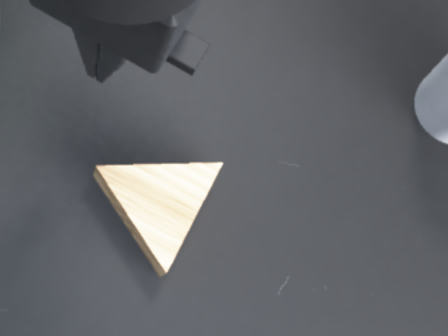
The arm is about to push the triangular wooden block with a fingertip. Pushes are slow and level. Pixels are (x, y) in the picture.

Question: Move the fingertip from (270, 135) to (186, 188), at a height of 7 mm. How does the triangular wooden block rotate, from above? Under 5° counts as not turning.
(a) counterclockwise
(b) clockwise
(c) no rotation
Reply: c
